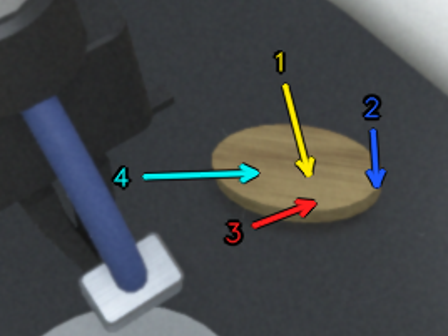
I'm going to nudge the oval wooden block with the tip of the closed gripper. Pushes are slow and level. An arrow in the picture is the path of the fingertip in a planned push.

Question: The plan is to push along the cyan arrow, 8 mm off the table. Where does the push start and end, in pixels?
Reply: From [145, 176] to [255, 173]

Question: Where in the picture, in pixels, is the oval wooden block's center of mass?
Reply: [296, 172]

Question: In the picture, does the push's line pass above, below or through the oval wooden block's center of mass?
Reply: Through it

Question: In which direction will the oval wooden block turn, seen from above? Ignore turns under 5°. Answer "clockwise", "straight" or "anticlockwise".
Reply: straight
